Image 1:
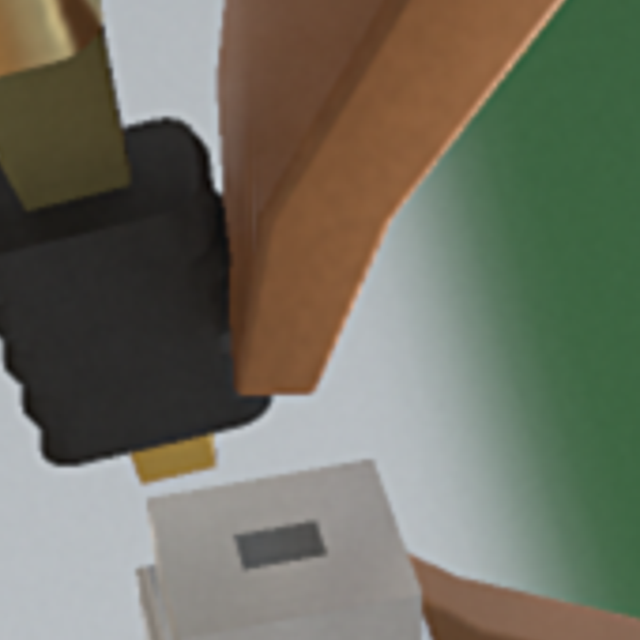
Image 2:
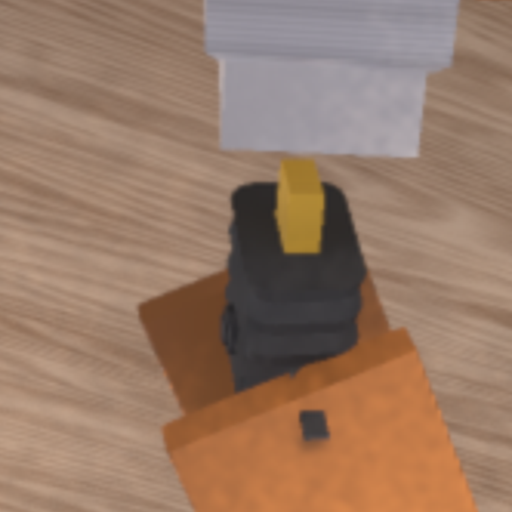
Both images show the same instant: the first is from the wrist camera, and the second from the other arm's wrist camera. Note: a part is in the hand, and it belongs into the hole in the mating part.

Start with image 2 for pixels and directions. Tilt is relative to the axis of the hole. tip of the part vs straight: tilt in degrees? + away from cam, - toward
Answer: -10°

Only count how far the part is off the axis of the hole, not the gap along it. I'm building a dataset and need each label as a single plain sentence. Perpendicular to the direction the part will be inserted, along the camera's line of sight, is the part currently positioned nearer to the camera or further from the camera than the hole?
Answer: It is positioned further from the camera.
